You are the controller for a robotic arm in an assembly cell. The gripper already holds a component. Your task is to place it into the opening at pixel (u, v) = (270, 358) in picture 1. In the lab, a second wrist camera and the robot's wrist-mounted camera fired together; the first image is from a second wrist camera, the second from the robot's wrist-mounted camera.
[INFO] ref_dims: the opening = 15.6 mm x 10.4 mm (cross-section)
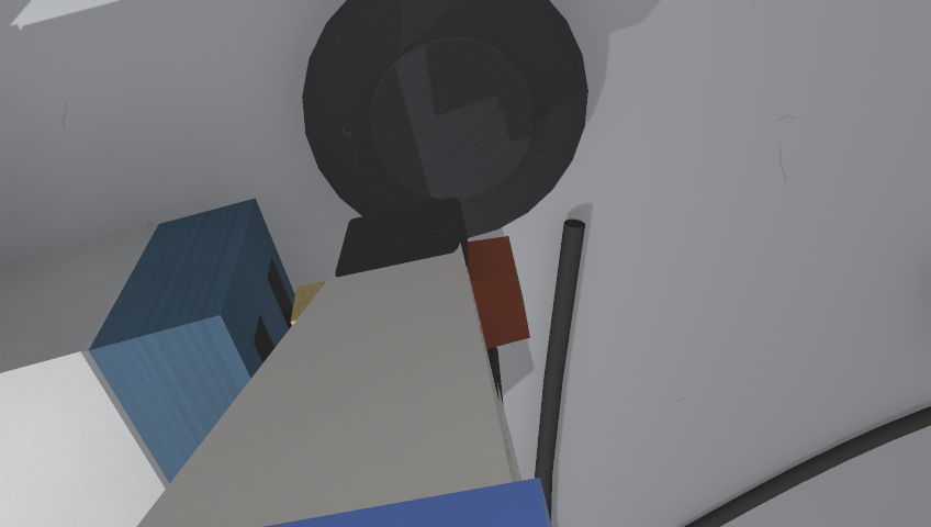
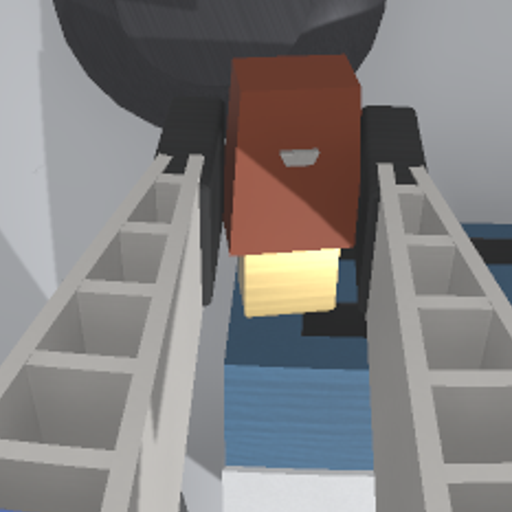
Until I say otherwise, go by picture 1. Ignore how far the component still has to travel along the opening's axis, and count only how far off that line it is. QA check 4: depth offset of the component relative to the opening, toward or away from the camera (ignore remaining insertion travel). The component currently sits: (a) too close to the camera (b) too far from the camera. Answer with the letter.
a
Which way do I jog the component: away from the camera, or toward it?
away
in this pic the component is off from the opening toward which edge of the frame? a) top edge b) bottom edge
a
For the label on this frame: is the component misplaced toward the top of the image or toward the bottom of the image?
Top
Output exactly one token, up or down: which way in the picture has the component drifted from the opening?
up
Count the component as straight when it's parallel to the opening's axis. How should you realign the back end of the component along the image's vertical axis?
Tilt it up
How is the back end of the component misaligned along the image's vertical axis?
Tilted down
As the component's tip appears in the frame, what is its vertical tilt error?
Tip tilted up
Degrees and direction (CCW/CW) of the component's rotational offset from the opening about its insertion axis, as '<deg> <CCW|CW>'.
10.9 CCW
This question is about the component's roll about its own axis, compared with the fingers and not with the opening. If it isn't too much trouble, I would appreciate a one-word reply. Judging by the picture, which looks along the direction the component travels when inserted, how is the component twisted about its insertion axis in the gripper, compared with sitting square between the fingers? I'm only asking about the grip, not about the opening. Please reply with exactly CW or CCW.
CCW
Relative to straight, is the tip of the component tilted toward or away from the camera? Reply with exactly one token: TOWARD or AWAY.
AWAY
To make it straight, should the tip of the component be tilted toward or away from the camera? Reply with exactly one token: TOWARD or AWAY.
TOWARD
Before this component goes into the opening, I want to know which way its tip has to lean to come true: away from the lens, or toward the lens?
Toward the lens
